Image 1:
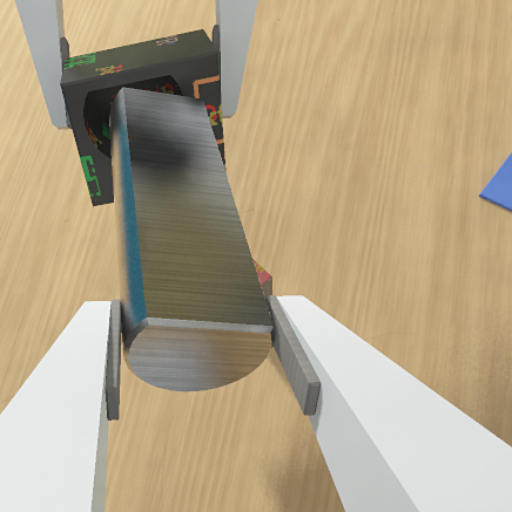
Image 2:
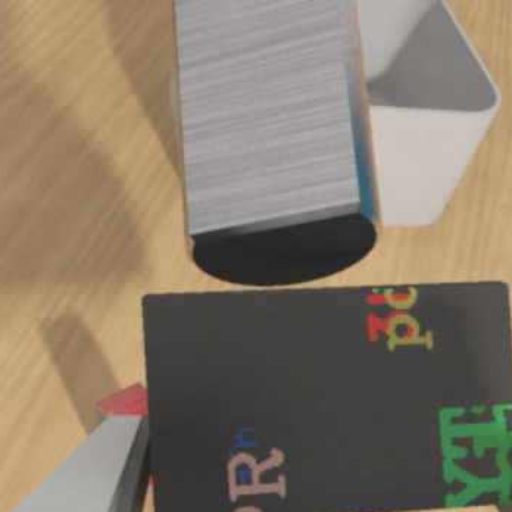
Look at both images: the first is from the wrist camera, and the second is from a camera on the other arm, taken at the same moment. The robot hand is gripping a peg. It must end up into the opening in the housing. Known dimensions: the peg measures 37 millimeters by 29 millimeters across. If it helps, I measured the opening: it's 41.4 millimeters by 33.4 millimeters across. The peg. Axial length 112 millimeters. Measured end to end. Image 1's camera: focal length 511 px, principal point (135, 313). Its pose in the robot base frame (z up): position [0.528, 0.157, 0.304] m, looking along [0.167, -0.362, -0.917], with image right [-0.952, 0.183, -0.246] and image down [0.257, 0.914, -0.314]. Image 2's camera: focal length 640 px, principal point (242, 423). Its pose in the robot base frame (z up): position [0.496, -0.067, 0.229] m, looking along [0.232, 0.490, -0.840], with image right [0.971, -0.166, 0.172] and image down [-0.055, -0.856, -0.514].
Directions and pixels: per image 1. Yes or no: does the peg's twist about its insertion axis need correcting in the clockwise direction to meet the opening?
No
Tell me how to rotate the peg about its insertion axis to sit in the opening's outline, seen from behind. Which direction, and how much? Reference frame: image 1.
Counterclockwise, 20 degrees
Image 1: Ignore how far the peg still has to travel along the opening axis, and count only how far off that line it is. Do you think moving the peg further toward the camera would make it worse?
Yes
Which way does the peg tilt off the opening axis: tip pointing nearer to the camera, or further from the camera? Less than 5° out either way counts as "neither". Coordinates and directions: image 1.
Nearer
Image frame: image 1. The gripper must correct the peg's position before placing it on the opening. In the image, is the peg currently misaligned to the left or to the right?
To the right
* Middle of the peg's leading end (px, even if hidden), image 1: (157, 118)
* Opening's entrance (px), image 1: (134, 115)
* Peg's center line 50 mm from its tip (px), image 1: (171, 197)
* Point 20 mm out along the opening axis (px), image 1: (137, 134)
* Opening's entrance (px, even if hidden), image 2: (330, 307)
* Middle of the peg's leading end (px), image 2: (283, 250)
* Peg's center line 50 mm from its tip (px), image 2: (263, 19)
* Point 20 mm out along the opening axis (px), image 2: (323, 203)
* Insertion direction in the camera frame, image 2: [0.06, 1.00, -0.03]
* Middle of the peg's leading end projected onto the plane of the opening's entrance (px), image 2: (287, 307)
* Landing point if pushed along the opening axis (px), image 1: (155, 108)
